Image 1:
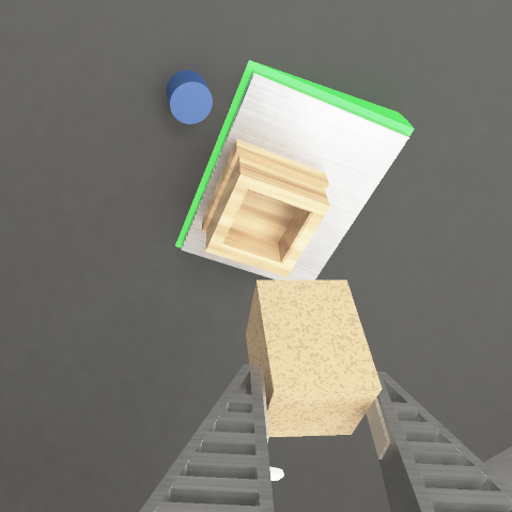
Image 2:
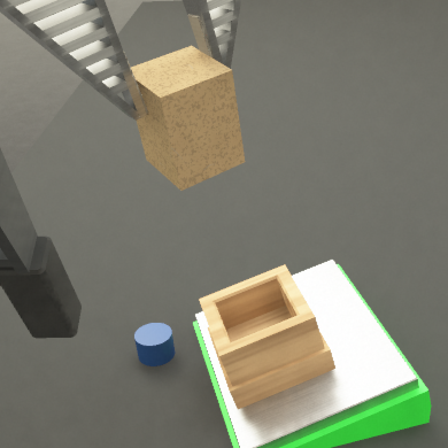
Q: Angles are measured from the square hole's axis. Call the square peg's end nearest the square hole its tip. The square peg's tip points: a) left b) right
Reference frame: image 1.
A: a

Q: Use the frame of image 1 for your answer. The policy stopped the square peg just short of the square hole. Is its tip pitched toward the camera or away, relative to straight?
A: Its tip is pitched toward the camera.

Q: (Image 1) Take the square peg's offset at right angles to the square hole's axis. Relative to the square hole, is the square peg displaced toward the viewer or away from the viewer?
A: Toward the viewer

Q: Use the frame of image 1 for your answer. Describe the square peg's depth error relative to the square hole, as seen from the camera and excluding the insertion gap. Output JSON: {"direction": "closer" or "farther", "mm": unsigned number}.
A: {"direction": "closer", "mm": 12.3}

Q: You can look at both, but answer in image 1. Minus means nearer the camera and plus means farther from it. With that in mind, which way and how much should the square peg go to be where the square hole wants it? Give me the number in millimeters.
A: +12.3 mm

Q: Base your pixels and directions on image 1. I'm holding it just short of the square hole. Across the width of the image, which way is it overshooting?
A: To the right.

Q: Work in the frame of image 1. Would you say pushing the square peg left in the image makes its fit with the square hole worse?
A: No

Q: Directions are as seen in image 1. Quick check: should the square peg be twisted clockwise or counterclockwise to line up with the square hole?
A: clockwise
